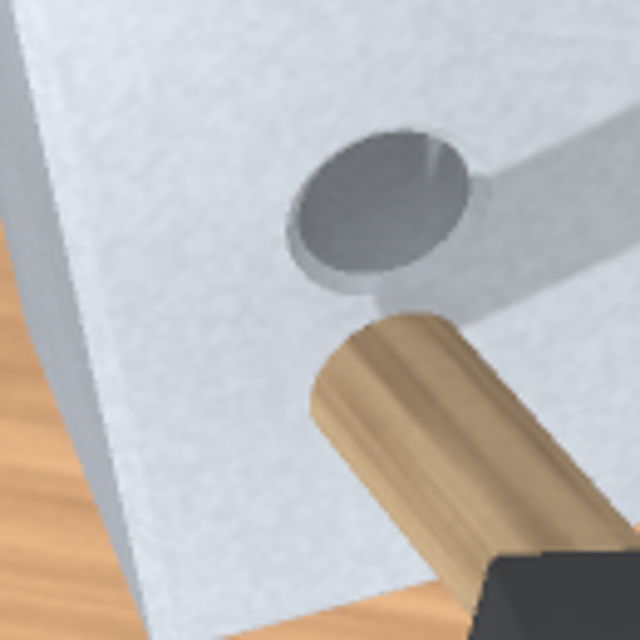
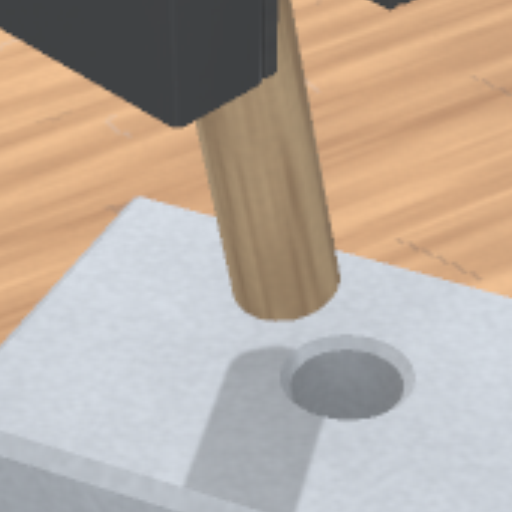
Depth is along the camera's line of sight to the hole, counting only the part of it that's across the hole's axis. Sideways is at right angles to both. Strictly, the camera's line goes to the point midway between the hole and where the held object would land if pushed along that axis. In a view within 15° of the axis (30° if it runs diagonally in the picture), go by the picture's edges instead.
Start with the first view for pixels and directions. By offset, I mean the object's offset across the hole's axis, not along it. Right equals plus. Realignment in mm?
3.6 mm

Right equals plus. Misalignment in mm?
-3.6 mm

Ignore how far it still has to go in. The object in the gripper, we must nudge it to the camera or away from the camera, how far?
To the camera, 4.8 mm.

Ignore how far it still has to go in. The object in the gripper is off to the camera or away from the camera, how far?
Away from the camera, 4.8 mm.

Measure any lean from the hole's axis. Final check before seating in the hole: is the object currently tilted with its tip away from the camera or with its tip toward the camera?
It is tilted with its tip 7° toward the camera.

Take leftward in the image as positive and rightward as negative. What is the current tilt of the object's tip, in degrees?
9°
